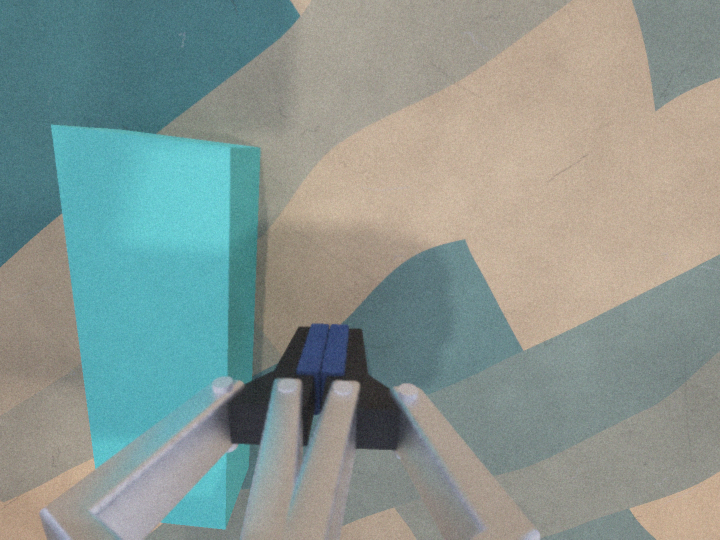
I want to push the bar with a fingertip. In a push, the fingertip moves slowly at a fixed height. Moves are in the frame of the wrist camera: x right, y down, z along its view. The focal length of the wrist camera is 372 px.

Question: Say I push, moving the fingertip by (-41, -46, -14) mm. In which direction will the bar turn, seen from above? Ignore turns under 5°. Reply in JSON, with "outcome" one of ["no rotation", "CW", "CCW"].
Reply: {"outcome": "CCW"}

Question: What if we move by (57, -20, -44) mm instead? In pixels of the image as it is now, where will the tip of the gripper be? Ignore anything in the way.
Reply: (583, 286)

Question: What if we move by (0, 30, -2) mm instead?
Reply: (329, 435)
